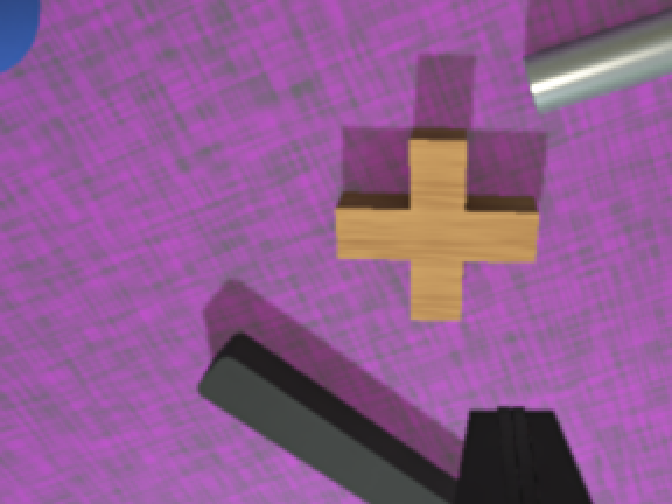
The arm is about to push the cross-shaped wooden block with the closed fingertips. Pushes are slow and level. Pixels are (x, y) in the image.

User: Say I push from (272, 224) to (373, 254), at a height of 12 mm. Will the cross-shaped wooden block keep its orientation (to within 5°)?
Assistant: No
